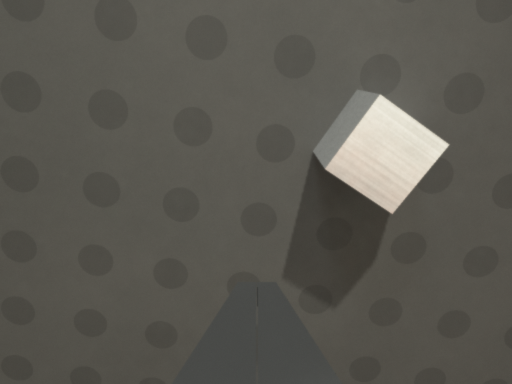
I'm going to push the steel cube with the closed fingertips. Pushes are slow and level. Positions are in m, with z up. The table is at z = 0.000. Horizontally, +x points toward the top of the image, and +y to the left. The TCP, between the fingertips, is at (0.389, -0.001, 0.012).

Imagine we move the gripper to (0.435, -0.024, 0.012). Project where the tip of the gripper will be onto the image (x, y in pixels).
(331, 156)

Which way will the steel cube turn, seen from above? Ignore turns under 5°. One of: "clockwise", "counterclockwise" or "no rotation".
clockwise

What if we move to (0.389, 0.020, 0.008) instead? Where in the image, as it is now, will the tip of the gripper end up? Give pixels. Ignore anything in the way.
(196, 284)

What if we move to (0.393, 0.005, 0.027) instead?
(237, 305)
